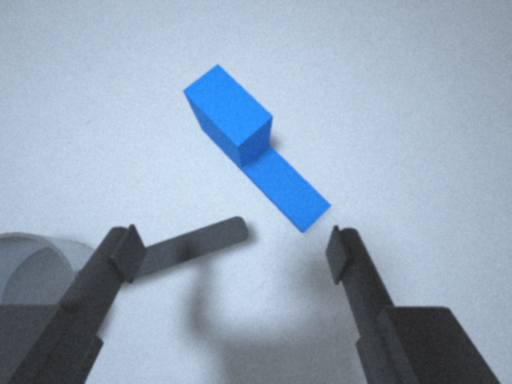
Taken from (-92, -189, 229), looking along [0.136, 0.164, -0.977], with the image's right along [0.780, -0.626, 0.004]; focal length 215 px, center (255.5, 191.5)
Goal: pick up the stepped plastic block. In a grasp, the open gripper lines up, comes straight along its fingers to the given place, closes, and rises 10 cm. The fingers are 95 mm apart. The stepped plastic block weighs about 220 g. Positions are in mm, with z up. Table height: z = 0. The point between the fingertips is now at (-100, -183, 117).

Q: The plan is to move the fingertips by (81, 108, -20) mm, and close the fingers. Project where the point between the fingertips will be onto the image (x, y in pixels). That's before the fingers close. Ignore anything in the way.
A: (235, 50)

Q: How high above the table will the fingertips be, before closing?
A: 97 mm

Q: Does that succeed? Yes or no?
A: No

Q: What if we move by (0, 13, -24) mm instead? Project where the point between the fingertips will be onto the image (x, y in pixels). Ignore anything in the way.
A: (226, 222)

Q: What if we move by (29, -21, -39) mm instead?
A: (292, 236)

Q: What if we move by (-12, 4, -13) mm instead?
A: (216, 246)

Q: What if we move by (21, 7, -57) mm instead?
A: (257, 214)

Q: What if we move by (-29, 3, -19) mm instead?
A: (194, 266)

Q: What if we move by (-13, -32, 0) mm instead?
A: (254, 311)

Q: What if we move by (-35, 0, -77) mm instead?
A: (210, 265)
